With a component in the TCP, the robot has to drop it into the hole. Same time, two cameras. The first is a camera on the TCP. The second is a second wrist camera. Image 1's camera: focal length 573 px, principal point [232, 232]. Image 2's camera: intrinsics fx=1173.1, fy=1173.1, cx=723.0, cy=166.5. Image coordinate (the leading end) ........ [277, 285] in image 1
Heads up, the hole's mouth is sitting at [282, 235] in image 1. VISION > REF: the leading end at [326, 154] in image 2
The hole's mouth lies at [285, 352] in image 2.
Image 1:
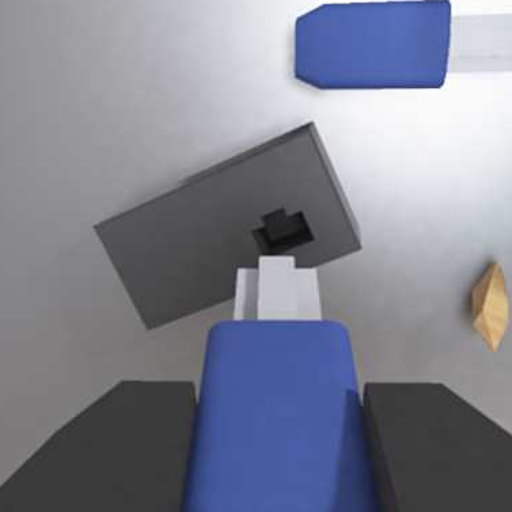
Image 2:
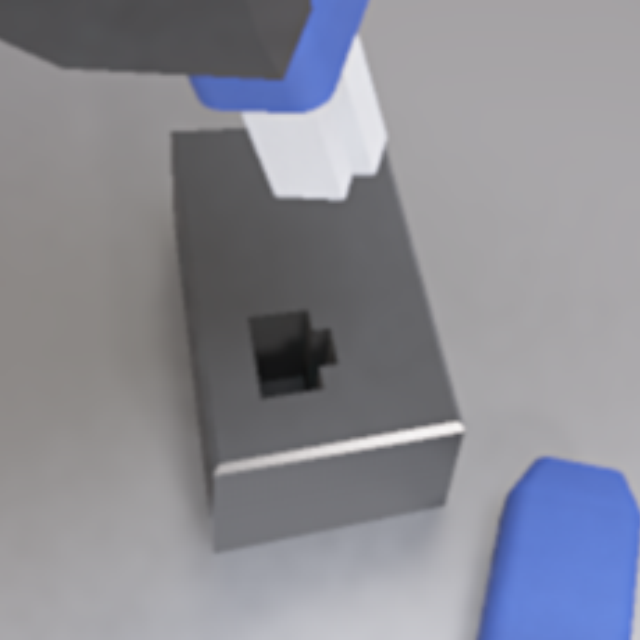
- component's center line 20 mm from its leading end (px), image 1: [278, 381]
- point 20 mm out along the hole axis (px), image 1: [273, 265]
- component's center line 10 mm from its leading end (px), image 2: [301, 83]
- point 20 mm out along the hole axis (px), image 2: [292, 248]
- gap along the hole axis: 38.6 mm
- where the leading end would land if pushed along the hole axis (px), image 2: [306, 374]
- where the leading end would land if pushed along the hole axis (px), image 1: [294, 221]
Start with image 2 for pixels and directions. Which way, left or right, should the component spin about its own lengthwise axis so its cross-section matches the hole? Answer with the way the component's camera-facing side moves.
right
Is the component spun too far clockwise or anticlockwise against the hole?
clockwise
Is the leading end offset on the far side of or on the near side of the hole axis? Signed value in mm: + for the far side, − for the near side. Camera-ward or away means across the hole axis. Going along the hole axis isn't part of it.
-3.2
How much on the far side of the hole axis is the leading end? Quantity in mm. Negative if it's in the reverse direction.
-3.2
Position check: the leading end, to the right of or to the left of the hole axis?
right
